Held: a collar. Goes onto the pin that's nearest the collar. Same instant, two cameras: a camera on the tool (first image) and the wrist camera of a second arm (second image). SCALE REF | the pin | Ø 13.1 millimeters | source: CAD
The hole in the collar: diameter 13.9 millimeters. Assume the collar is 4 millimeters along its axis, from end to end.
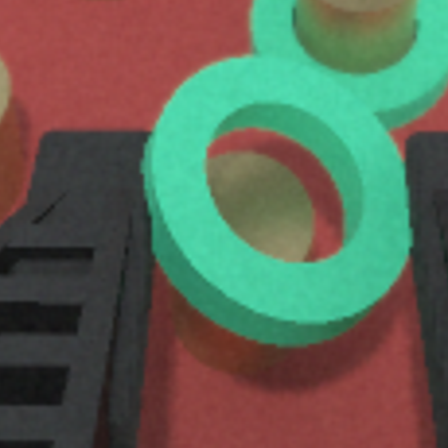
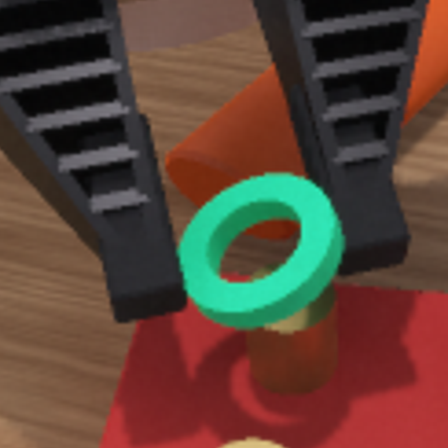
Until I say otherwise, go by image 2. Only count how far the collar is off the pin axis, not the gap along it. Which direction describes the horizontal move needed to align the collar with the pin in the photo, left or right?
Right
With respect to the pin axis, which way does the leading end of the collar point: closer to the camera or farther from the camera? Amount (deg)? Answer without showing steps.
4° farther
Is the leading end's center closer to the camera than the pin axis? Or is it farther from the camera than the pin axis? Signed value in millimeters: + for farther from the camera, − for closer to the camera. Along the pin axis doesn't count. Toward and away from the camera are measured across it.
1.5
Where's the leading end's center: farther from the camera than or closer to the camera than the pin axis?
farther
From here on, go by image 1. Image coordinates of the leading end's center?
(268, 204)
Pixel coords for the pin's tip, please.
(239, 220)
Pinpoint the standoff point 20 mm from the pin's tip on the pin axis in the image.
(238, 85)
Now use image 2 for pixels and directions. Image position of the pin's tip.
(288, 295)
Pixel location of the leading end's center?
(265, 259)
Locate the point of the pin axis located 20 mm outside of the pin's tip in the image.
(281, 191)
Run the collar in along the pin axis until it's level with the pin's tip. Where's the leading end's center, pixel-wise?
(268, 289)
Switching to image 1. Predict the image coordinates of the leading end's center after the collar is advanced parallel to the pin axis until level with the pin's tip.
(267, 242)
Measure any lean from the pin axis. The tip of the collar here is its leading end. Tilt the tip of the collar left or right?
Right
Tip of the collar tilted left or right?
Left
